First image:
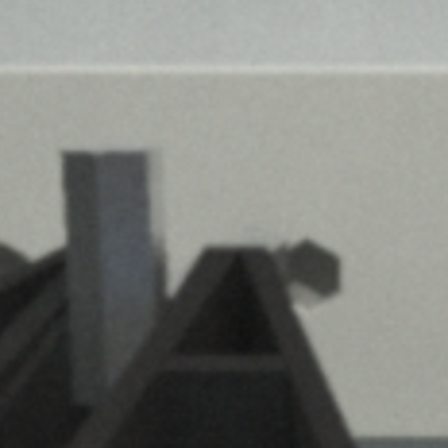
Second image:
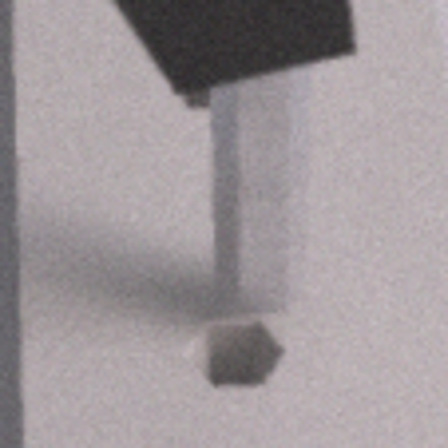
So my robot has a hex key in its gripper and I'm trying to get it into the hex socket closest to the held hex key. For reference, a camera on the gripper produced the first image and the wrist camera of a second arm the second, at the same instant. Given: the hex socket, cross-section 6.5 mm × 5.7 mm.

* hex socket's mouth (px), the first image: (307, 276)
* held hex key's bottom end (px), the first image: (256, 257)
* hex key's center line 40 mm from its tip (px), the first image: (109, 357)
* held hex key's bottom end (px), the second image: (260, 287)
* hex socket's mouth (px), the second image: (234, 353)
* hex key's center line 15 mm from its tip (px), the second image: (260, 123)
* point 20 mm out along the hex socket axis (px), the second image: (233, 135)
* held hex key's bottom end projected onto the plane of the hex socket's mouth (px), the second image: (260, 310)
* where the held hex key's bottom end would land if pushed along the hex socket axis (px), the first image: (262, 253)
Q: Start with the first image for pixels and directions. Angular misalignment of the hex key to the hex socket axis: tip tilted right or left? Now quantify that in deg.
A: 0.0°
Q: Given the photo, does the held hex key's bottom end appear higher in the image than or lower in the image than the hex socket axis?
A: higher
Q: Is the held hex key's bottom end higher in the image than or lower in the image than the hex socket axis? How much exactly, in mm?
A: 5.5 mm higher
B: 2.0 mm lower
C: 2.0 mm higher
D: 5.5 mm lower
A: C
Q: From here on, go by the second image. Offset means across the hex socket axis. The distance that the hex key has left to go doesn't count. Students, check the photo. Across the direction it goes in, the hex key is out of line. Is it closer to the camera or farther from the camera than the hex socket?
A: Farther
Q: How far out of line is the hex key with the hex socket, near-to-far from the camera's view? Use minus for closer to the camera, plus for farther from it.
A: +4.0 mm
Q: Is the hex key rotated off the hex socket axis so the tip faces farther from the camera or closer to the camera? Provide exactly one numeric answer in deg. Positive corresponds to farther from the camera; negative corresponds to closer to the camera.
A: 0.0
